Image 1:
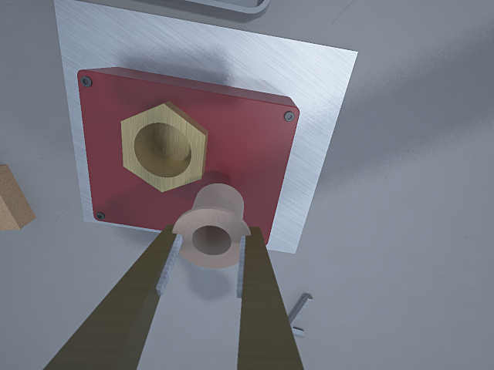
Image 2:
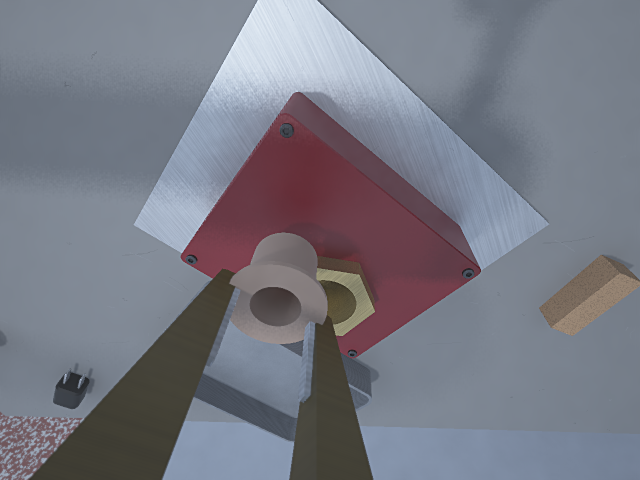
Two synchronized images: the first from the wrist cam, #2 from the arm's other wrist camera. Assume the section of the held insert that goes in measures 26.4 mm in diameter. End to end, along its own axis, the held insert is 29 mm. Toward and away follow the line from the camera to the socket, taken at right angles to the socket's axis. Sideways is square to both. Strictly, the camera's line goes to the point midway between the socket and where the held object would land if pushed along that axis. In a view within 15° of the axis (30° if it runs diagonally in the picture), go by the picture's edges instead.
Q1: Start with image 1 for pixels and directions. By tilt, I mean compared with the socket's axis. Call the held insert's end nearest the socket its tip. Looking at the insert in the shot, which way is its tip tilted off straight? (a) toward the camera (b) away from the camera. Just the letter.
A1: a
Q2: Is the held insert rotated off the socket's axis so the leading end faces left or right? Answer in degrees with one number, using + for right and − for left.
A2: -3
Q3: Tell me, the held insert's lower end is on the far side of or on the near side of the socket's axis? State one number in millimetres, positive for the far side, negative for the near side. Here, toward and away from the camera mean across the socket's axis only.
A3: +5.1
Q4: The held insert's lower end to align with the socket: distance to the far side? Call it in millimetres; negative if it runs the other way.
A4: -5.1
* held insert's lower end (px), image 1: (219, 204)
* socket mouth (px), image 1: (162, 151)
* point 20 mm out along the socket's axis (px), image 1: (149, 164)
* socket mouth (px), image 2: (325, 303)
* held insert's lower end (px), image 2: (285, 260)
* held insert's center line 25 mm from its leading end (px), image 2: (277, 300)
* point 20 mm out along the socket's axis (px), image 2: (322, 335)
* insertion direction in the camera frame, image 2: [0.07, -0.57, 0.82]
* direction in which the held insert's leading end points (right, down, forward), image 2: [0.04, -0.51, 0.86]
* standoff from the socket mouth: 13.3 mm
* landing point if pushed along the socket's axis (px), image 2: (290, 241)
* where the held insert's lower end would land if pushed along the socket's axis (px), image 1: (222, 192)
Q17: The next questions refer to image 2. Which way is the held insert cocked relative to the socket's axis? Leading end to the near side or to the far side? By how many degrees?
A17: far side, 4 deg
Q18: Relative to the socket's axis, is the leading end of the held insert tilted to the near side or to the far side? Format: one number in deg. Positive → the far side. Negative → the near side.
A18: +4
